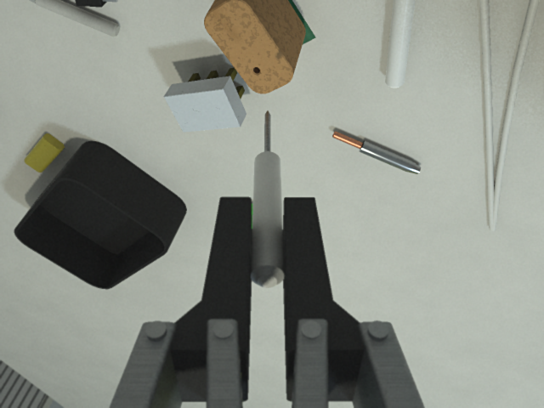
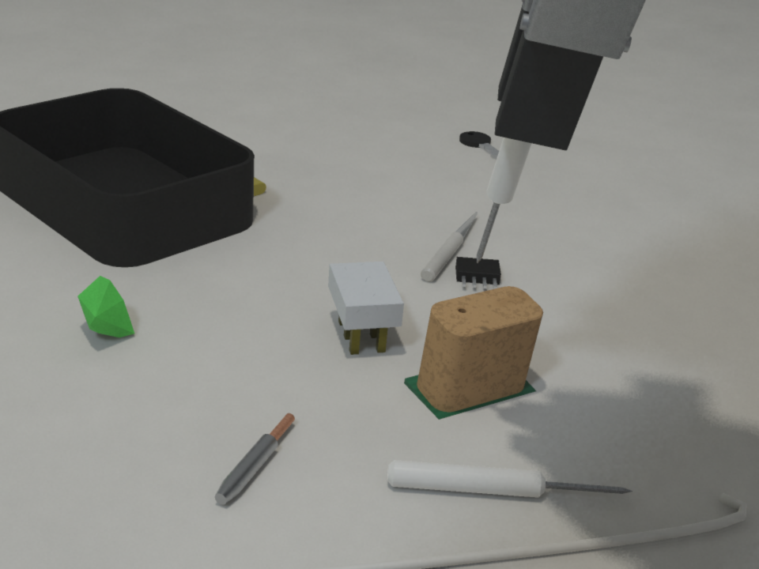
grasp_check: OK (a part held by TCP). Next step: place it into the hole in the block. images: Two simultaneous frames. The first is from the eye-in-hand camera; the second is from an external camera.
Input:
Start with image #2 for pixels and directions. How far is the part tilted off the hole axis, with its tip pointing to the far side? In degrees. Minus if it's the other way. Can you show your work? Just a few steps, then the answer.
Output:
Tip at (477, 262)
50 mm back along its center line: (510, 160)
If it were straight, that would be at (502, 143)
The difference has a component of 12.2 px to the near side
At about 1.31 px/mm, that's 12.2 / 1.31 = 9.3 mm
Its rear end leans asin(9.3 / 50) = 11° that way, so its tip points to the far side
=> 11

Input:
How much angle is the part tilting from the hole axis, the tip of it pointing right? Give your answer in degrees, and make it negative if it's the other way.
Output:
-5

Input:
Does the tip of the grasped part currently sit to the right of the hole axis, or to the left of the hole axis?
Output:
right

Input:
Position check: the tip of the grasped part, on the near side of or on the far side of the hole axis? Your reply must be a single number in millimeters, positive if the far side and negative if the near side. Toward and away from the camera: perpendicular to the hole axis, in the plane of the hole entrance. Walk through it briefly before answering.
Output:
Image #2: tip at (477, 262), hole at (462, 309)
Image #1: tip at (267, 110), hole at (256, 70)
Let g be the gap along the axis, d the offset away from image #2's camera, and s the offset to the right in image #2
s ≈ 1.9 mm
In image #2 it looks 18.3 mm out along the axis: 0.82 g + 0.57 d = 18.3
In image #1 it looks 10.2 mm across the axis (right is positive): -0.97 d - 0.25 s = 10.2
Solving: g = 30.0 mm, d = -11.0 mm
=> -11.0
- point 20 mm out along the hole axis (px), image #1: (246, 95)
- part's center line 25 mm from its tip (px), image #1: (267, 146)
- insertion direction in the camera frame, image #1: [0.19, -0.70, 0.68]
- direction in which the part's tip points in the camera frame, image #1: [-0.01, -0.67, 0.74]
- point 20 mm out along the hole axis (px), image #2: (471, 268)
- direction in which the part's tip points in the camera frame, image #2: [-0.17, 0.68, 0.71]
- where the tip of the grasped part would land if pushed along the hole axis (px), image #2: (463, 326)
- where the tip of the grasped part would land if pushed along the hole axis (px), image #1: (280, 71)

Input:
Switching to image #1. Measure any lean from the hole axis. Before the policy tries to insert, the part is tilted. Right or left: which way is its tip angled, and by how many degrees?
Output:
Left, 9 degrees

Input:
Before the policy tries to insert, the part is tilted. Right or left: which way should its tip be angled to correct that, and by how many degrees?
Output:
Right, 9 degrees
